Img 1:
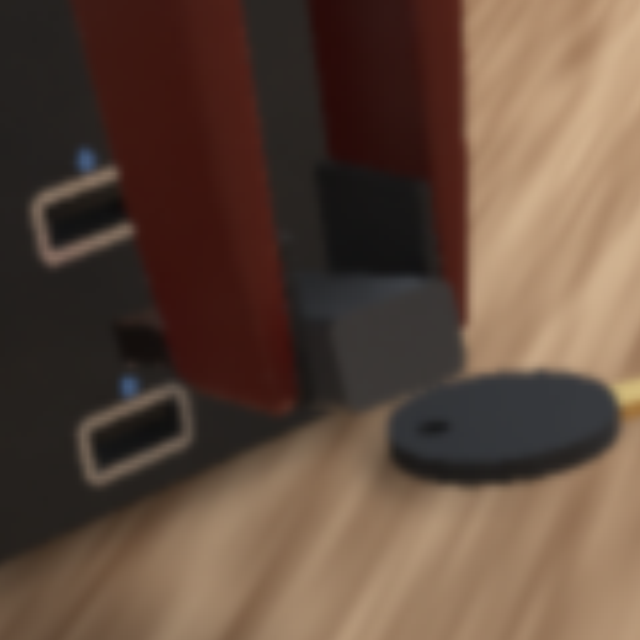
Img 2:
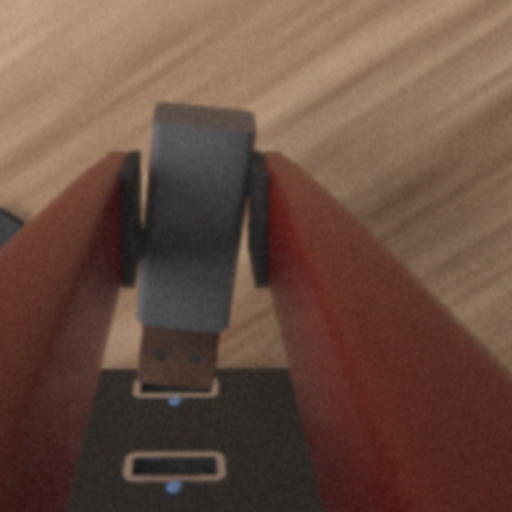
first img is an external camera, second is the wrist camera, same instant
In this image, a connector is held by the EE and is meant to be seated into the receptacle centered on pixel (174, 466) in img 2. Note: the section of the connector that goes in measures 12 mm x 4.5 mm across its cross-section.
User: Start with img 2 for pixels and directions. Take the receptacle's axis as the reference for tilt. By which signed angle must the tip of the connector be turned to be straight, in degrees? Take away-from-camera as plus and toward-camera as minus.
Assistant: -10°
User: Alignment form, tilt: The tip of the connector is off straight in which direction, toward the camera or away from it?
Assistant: The tip is off straight by 10° away from the camera.
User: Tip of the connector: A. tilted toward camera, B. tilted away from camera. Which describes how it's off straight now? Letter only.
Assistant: B
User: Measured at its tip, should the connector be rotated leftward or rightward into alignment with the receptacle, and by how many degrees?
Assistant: Rightward, 6°
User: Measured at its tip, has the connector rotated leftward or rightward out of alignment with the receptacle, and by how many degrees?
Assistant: Leftward, 6°
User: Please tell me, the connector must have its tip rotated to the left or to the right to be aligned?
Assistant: To the right.
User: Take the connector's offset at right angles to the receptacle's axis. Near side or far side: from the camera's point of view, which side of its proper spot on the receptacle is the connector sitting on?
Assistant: Far side
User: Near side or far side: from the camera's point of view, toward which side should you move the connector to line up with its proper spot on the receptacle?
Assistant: Near side
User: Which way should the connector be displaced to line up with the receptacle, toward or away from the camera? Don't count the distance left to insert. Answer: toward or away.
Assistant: toward
